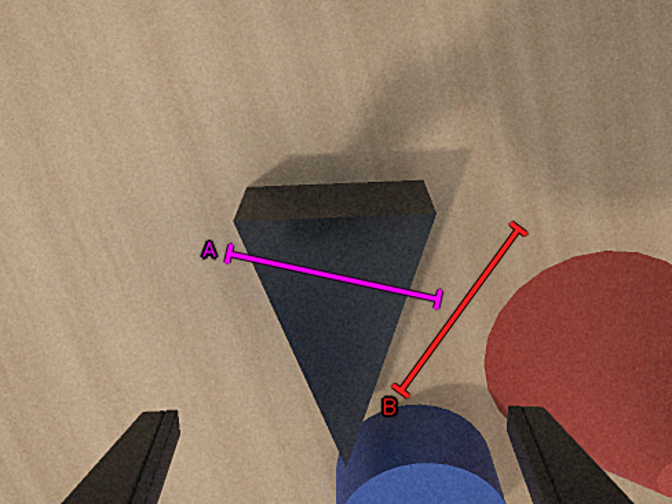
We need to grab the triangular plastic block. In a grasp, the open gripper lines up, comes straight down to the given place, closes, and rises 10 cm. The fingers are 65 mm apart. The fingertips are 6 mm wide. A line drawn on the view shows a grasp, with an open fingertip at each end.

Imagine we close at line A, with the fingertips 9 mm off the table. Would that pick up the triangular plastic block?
Yes.
